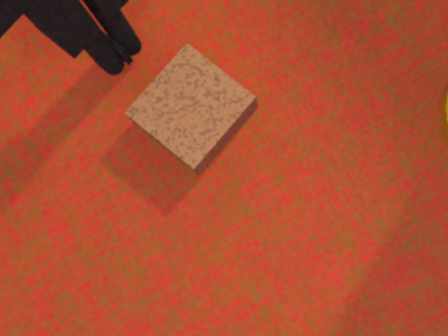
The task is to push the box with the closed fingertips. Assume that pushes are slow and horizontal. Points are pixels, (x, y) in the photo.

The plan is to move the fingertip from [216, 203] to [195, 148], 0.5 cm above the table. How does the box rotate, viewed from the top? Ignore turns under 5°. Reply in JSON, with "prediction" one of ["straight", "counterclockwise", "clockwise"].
{"prediction": "clockwise"}
